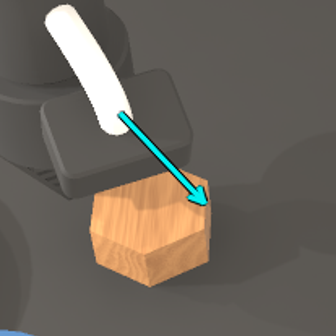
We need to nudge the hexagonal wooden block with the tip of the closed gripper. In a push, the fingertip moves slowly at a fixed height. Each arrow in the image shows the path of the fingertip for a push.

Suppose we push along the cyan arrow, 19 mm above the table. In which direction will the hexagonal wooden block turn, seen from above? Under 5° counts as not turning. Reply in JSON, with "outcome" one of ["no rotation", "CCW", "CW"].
{"outcome": "CW"}
